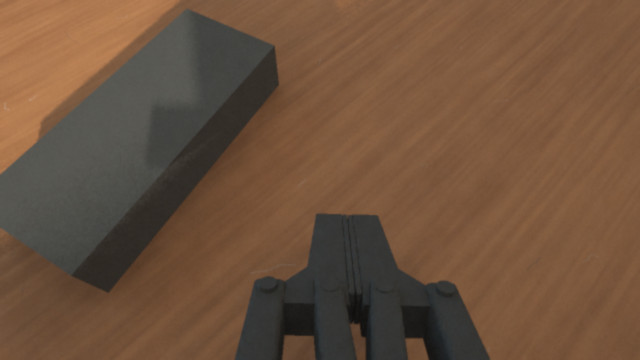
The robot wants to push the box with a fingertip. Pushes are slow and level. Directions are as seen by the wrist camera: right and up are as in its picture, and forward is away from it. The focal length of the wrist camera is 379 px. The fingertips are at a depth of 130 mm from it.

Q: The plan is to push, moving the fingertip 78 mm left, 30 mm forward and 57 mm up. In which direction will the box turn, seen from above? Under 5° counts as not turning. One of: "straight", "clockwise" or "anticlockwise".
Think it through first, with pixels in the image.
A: The push goes from [346, 227] to [156, 83].
In the image, it goes mostly left.
The center of mass is at [152, 133]. Projected to the push's height, it's at [146, 124].
The push's line passes above the center of mass.
Pushing left, above the center of mass, turns it counterclockwise.
Answer: anticlockwise

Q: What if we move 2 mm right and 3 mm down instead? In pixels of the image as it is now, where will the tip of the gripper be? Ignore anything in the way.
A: [351, 235]

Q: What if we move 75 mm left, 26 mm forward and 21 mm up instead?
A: [159, 168]
